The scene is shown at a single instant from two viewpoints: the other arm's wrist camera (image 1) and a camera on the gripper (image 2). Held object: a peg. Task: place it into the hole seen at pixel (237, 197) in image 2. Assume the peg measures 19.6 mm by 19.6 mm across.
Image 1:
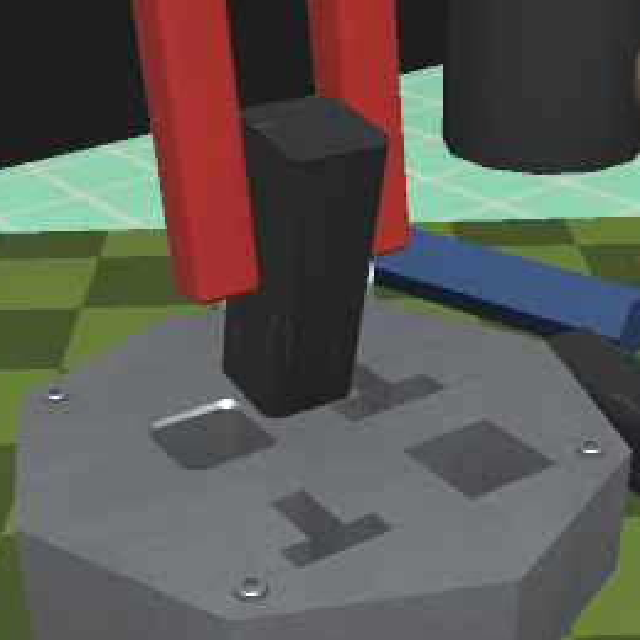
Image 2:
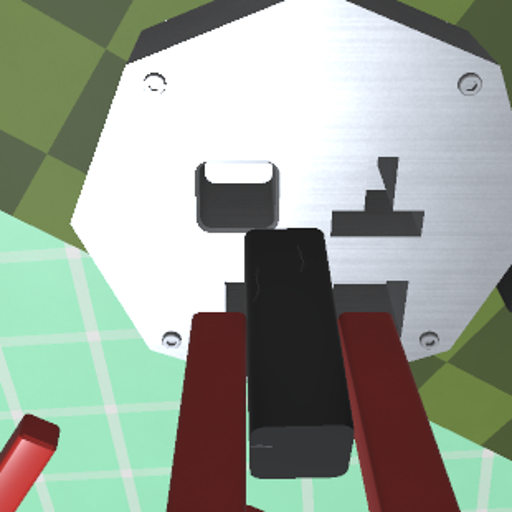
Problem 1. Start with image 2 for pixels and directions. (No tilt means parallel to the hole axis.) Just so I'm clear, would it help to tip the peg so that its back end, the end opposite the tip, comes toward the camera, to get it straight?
Yes

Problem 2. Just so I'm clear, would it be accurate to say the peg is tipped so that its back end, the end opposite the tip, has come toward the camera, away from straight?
No

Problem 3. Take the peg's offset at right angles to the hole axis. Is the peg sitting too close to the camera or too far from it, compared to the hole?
Too far

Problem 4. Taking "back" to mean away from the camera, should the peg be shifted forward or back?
forward
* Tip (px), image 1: (286,379)
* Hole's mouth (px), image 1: (212,433)
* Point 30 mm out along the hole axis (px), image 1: (201,294)
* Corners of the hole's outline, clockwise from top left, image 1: (144,427), (231,399), (282,439), (192,471)
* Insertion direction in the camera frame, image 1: [0.02, 0.85, 0.52]
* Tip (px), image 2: (283,256)
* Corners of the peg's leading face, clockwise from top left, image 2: (244,229), (325,227), (319,282), (244,283)
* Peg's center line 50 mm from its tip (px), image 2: (300,444)
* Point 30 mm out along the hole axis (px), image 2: (235,266)
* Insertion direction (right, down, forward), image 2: [0.00, -0.47, 0.88]
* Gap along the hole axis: 12.7 mm
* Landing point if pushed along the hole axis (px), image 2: (281,228)
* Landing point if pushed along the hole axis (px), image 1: (288,436)

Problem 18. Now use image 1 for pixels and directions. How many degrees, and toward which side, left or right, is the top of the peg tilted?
7 degrees, right
